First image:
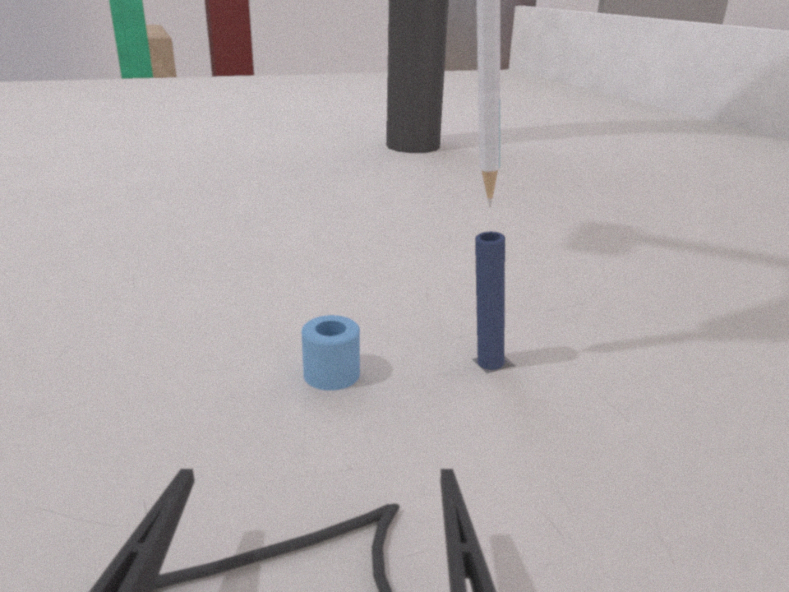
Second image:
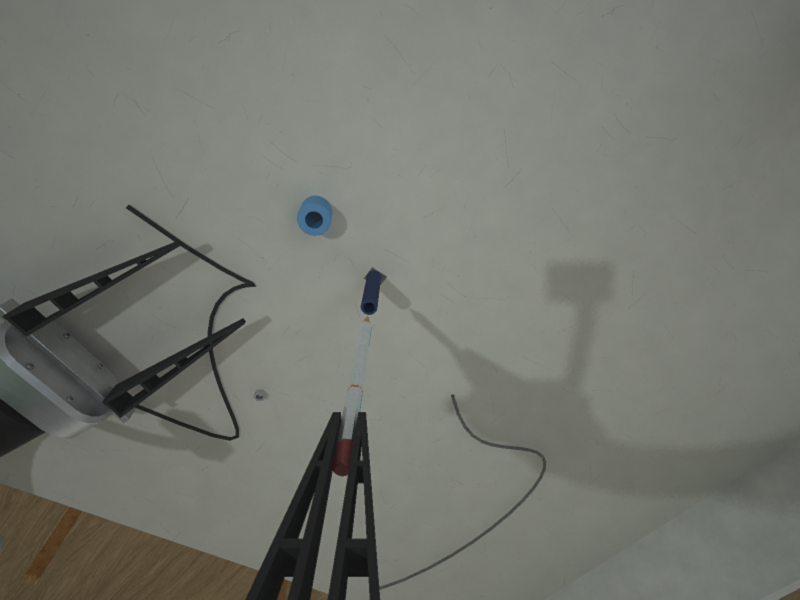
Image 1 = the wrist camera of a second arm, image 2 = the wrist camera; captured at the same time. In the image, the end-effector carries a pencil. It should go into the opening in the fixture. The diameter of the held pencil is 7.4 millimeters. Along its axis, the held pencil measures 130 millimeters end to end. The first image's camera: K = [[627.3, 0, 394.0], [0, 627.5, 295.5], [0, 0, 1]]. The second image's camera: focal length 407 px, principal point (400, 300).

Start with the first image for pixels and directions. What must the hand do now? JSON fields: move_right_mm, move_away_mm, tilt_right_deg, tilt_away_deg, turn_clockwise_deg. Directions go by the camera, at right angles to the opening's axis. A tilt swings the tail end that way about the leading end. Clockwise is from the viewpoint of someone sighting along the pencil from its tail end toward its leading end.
{"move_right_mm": -0.1, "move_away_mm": 0.0, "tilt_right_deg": 0, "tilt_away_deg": 0, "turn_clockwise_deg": 0}
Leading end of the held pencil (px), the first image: (490, 207)
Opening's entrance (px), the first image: (490, 237)
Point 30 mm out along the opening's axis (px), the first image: (489, 162)
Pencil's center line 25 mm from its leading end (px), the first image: (489, 141)
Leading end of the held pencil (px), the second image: (367, 315)
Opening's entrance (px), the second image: (369, 307)
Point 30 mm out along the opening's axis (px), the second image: (365, 327)
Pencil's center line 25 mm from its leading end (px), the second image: (364, 333)
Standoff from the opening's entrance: 12 mm
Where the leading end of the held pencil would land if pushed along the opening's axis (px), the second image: (369, 307)
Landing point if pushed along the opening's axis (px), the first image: (490, 237)
